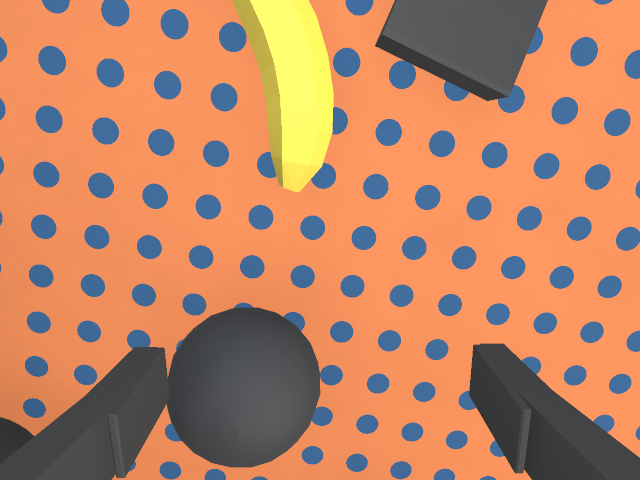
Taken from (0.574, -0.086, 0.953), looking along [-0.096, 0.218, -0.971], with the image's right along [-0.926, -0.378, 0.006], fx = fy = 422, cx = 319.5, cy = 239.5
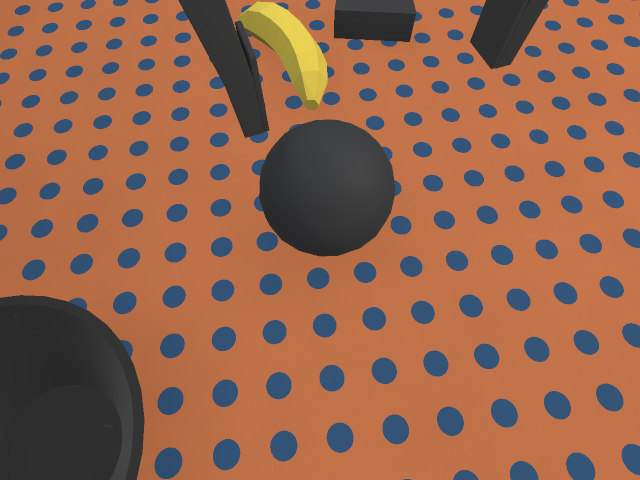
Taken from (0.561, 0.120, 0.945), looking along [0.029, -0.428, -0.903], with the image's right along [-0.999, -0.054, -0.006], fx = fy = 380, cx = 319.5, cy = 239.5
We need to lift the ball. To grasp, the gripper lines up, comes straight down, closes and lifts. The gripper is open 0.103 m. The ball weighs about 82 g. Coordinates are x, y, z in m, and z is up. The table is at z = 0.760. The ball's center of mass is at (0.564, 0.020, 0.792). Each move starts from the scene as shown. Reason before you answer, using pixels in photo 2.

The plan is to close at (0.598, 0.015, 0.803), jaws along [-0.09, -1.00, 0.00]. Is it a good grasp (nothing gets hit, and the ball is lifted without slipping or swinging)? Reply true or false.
Open fingertips: (225, 266) and (274, 83)
Their height above the table: 0.043 m
Way in: clear.
The fingers overlap it by 0.009 m from their tips.
They meet a corner or a slope.
That's too steep for friction to hold.
Answer: false

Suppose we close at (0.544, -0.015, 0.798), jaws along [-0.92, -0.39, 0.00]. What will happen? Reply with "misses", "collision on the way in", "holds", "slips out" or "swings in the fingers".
Open fingertips: (270, 153) and (461, 99)
Their height above the table: 0.038 m
Way in: a finger hits the ball at (271, 151).
Answer: collision on the way in

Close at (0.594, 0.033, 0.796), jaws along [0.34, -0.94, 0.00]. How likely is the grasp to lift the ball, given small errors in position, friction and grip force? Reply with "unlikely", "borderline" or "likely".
Open fingertips: (236, 121) and (287, 310)
Their height above the table: 0.036 m
Way in: clear.
The fingers overlap it by 0.017 m from their tips.
They meet a corner or a slope.
That's too steep for friction to hold.
Answer: unlikely

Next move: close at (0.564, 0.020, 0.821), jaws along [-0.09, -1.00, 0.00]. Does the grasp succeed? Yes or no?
Open fingertips: (308, 266) and (342, 62)
Their height above the table: 0.061 m
Way in: clear.
The fingers overlap it by 0.003 m from their tips.
They meet a corner or a slope.
That's too steep for friction to hold.
Answer: No
